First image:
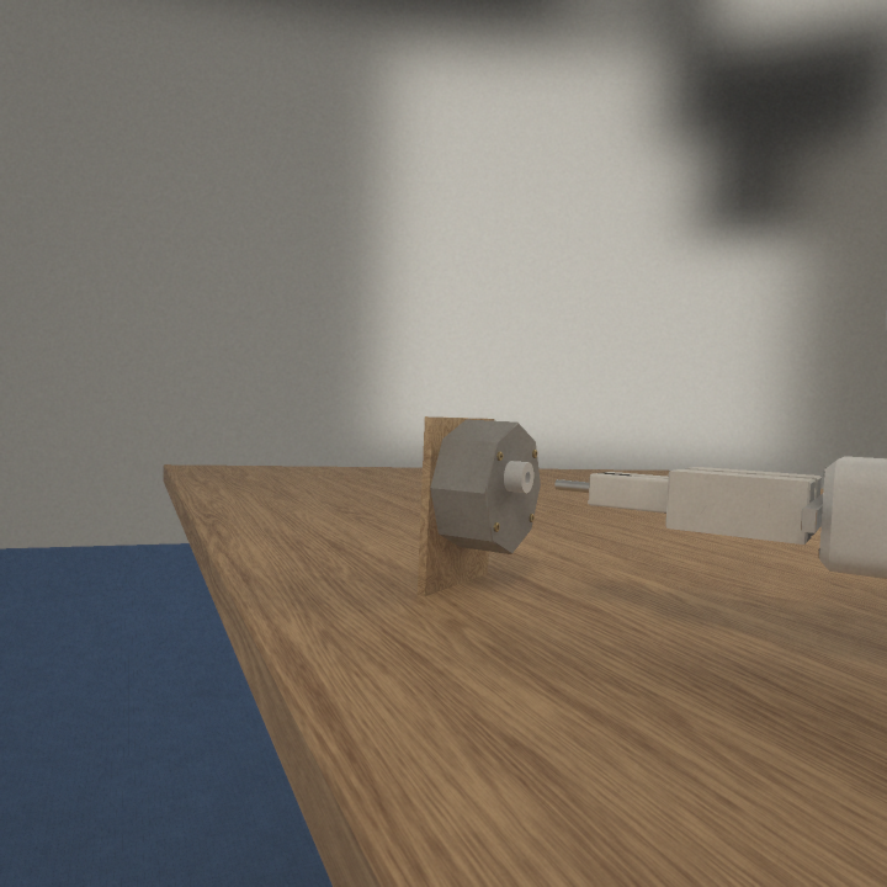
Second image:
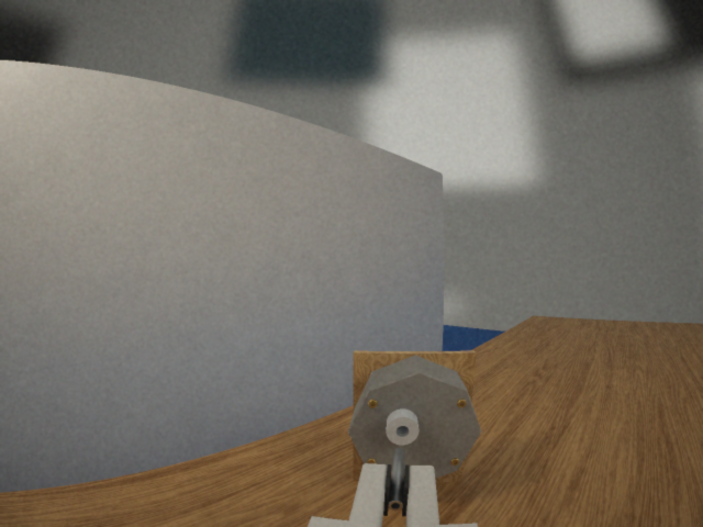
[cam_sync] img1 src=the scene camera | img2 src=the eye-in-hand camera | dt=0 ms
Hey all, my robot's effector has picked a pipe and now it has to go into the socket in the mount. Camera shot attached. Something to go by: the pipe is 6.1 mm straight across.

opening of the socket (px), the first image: x=527, y=477
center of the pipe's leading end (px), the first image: x=556, y=484
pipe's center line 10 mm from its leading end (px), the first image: x=572, y=486
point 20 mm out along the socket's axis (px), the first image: x=558, y=480
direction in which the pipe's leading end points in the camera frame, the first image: [-0.85, -0.06, 0.53]
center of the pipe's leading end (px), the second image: x=399, y=452
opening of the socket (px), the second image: x=402, y=431
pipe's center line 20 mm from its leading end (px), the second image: x=397, y=473
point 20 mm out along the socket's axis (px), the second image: x=403, y=448
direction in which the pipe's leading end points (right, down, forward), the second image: [0.16, 0.00, 0.99]
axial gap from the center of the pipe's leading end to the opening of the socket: 19.6 mm
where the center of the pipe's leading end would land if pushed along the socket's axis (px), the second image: x=399, y=435
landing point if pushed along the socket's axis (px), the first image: x=526, y=481
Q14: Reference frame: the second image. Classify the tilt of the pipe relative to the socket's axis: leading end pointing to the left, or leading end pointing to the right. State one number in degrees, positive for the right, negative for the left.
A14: 2.1
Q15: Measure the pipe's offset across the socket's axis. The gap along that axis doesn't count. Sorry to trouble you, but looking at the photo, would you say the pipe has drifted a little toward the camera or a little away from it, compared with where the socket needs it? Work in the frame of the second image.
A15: away
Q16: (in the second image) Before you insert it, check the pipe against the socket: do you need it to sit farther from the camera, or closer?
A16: Closer
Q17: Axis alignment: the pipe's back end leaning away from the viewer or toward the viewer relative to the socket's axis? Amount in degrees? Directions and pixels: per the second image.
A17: 0.2° toward
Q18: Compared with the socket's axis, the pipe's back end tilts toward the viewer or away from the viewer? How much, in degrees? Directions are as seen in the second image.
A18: 0.2° toward
